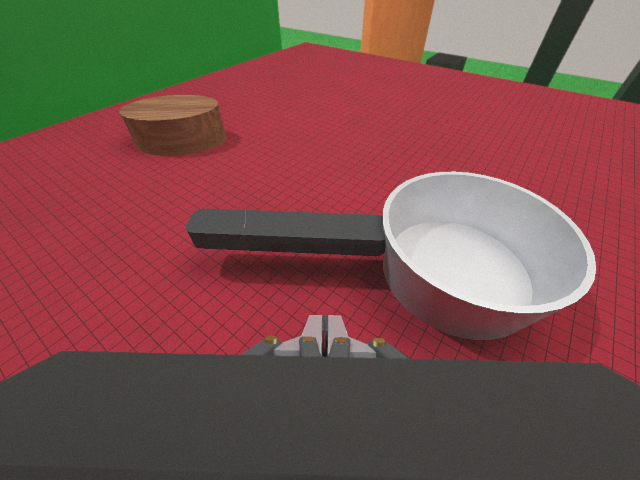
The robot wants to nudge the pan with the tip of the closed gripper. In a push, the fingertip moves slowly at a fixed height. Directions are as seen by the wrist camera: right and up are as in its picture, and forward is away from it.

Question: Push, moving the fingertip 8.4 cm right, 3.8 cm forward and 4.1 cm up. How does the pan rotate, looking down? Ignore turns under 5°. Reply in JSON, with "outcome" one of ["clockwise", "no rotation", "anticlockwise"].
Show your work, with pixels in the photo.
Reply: The push goes from (324, 335) to (451, 254).
In the photo, it goes mostly right.
The center of mass is at (446, 254).
The push's line passes through the center of mass.
Pushing right, through the center of mass, slides it with almost no turn.
Answer: {"outcome": "no rotation"}
